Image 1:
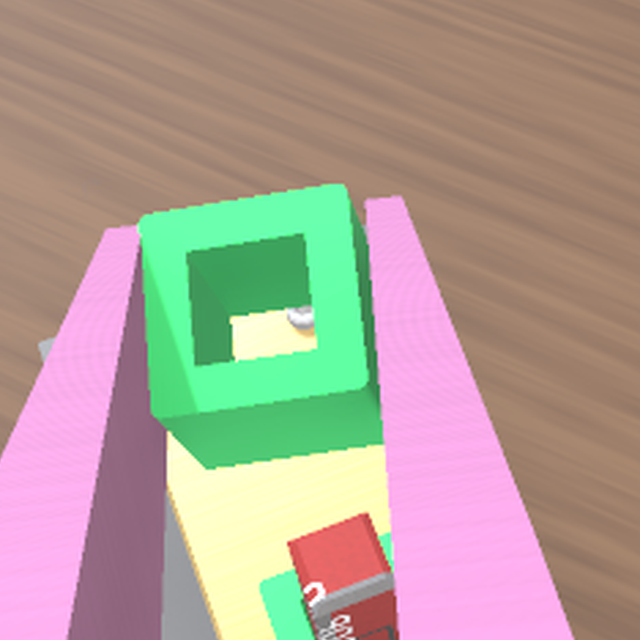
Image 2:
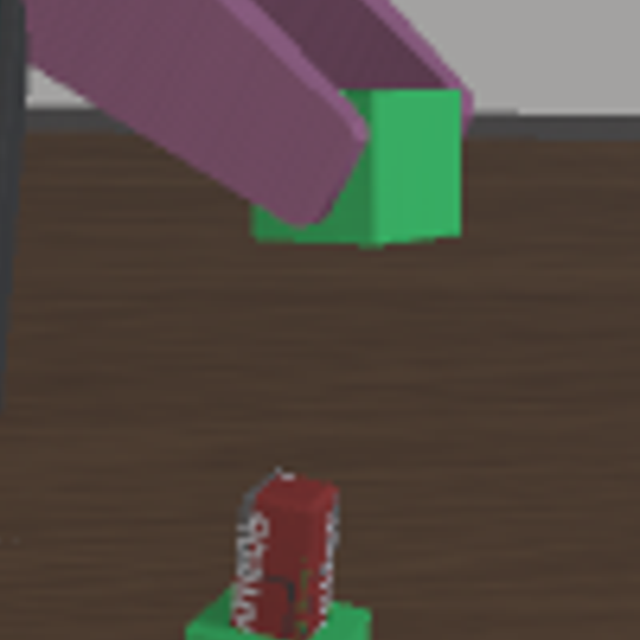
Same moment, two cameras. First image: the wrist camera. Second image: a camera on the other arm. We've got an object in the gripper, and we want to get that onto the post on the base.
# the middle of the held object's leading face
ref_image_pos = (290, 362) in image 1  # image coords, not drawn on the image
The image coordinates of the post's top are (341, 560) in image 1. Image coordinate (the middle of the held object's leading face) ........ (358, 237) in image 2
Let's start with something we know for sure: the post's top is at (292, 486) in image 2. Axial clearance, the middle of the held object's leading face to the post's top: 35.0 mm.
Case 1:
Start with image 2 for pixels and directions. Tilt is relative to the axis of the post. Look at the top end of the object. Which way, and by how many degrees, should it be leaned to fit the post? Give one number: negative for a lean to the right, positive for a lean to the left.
-6°
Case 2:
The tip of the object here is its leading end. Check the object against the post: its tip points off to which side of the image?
Right
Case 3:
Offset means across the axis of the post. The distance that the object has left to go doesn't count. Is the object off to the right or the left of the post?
It's off to the right.
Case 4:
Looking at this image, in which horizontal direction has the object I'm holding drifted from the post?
To the right.
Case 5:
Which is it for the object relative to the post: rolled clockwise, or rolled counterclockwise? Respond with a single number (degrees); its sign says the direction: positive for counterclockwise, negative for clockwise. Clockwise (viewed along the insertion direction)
-16
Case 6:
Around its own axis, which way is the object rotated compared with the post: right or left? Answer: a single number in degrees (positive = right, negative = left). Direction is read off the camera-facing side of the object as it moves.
-16
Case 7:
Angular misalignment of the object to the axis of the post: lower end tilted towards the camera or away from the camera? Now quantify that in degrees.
Towards, 11°
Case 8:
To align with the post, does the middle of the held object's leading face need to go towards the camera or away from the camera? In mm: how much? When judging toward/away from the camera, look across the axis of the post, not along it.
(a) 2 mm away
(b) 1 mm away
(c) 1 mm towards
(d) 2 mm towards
a
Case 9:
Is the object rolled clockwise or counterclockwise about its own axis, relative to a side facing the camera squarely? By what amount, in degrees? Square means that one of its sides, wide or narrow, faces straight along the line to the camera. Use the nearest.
Clockwise, 36°
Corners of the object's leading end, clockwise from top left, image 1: (187, 285), (376, 255), (398, 443), (201, 471)
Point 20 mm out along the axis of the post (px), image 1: (321, 481)
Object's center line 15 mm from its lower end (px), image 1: (258, 311)
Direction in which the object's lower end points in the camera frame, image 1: [0.16, 0.34, 0.93]
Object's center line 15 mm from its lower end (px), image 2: (356, 117)
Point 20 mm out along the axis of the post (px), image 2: (306, 340)
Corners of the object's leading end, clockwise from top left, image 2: (250, 239), (341, 229), (464, 235), (376, 246)
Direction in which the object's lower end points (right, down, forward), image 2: [0.01, 1.00, 0.03]
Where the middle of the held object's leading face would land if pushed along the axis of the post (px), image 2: (332, 498)
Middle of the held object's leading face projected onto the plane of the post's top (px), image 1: (328, 514)
